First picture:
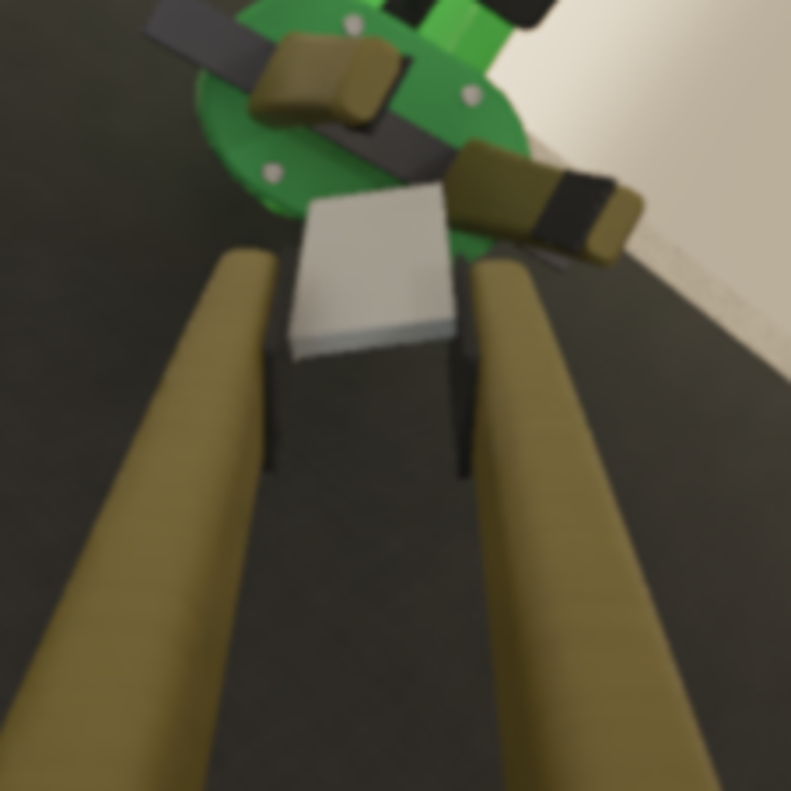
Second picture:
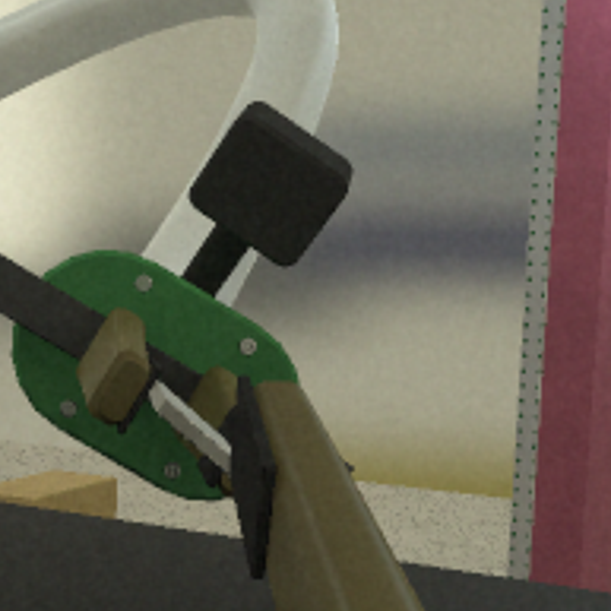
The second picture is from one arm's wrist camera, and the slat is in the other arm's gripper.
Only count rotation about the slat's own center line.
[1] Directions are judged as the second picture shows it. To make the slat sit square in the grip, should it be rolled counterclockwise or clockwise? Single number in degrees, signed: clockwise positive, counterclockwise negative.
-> -11
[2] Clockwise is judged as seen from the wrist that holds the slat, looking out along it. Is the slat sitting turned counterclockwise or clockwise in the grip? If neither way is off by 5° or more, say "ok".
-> Counterclockwise
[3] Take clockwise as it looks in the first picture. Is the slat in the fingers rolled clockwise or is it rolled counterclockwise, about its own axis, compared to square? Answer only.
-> Counterclockwise
